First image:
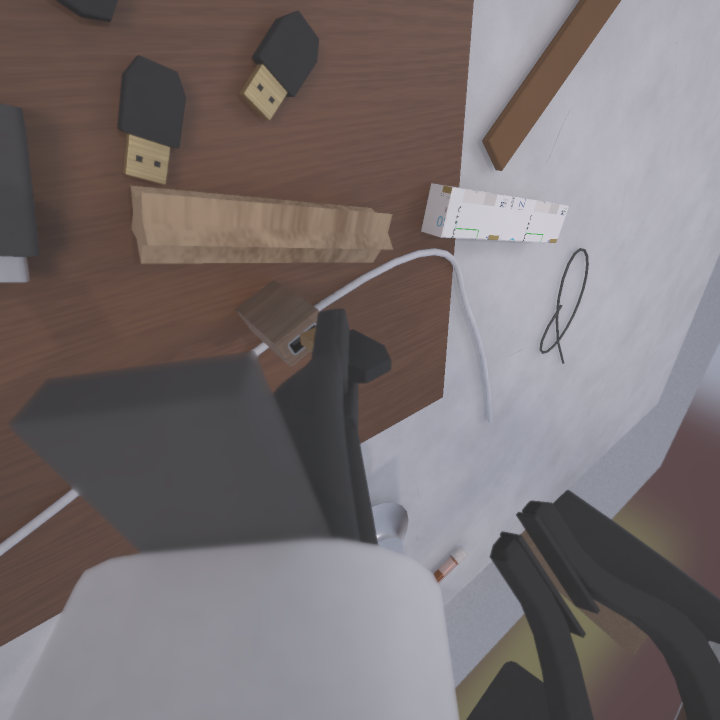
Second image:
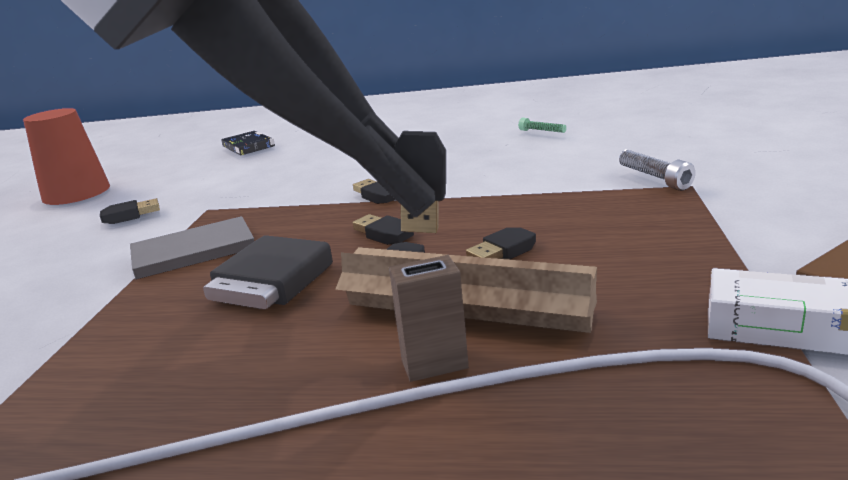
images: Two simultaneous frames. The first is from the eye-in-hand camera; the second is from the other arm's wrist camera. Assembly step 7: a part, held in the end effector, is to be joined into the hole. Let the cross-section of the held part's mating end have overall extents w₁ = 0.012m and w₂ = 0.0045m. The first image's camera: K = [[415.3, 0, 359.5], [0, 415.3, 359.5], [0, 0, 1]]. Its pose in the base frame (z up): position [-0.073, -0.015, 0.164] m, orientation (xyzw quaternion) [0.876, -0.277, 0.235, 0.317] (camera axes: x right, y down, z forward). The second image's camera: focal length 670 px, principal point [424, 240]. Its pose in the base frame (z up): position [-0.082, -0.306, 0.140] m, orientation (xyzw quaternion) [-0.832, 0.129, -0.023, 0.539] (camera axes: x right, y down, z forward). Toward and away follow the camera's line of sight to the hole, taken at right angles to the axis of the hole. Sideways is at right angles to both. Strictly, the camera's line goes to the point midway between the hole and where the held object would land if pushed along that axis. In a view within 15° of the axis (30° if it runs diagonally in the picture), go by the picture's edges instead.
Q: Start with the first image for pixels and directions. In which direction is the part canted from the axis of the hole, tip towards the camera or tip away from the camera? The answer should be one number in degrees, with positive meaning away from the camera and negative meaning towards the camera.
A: -3
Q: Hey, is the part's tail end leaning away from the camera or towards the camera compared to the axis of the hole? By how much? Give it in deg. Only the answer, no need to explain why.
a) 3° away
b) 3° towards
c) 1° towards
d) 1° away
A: a
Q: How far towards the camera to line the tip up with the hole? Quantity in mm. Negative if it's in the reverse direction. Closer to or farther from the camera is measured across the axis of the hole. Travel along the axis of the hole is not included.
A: -6.9
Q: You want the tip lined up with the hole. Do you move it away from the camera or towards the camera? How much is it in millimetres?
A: away, 6.9 mm
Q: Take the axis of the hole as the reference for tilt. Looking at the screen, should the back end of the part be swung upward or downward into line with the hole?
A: downward
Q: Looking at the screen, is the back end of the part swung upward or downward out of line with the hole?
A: upward
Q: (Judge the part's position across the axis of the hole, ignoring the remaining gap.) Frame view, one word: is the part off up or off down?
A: up
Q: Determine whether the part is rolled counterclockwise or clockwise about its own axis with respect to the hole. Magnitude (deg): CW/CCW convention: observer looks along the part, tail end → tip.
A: clockwise, 22°
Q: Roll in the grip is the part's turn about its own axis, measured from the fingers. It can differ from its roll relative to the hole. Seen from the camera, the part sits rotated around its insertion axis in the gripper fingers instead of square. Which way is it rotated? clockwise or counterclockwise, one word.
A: clockwise
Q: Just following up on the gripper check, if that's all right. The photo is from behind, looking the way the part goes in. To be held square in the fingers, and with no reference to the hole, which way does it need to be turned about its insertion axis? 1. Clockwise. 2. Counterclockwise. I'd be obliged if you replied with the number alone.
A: 2
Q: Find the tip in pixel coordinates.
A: [313, 333]
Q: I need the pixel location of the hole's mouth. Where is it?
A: [304, 339]
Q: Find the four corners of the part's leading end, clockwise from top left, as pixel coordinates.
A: [299, 333], [326, 322], [327, 333], [300, 344]
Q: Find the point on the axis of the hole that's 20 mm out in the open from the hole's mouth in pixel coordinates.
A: [333, 361]
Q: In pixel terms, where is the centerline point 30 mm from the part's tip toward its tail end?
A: [371, 366]
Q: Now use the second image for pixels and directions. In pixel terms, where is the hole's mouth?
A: [423, 268]
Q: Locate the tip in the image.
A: [419, 229]
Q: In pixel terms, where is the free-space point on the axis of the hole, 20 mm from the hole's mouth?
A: [417, 212]
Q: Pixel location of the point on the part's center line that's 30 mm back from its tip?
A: [418, 143]
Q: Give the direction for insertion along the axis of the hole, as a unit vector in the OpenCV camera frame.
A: [0.10, 0.90, 0.42]
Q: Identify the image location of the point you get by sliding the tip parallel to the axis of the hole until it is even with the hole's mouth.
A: [422, 258]
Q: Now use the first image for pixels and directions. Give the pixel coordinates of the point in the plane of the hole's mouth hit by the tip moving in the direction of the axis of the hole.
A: [299, 322]
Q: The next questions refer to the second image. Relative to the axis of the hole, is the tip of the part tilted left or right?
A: left
